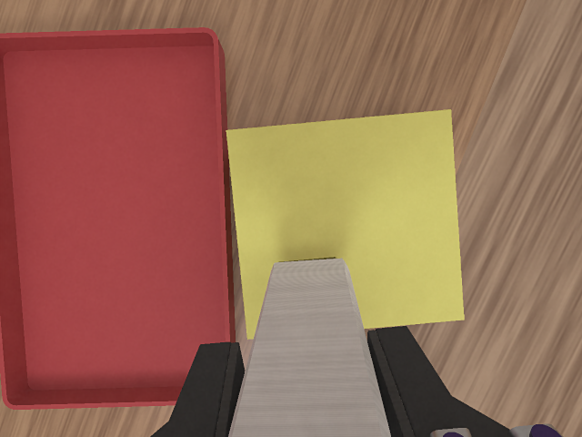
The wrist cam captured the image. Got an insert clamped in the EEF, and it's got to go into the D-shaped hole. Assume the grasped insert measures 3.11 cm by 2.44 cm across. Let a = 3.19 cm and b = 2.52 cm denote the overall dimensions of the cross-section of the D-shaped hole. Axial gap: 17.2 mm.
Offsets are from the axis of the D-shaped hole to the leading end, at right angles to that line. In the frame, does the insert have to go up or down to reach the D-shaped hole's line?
It has to go down in the frame.
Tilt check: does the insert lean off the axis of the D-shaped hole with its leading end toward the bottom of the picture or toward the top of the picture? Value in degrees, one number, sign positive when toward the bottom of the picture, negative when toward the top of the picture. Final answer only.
-15
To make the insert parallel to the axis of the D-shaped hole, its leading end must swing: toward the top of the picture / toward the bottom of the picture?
Down
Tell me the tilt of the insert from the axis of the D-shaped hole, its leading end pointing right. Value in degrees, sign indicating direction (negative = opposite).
3
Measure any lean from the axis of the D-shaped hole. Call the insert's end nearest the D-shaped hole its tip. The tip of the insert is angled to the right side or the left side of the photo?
It is angled to the right side.
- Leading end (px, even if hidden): [310, 279]
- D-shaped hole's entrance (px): [308, 280]
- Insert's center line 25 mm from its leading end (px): [309, 319]
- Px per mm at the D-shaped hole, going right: 2.3
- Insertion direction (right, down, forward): [0.00, -0.06, 1.00]
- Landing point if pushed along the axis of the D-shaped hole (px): [307, 270]
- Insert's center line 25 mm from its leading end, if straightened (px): [314, 300]
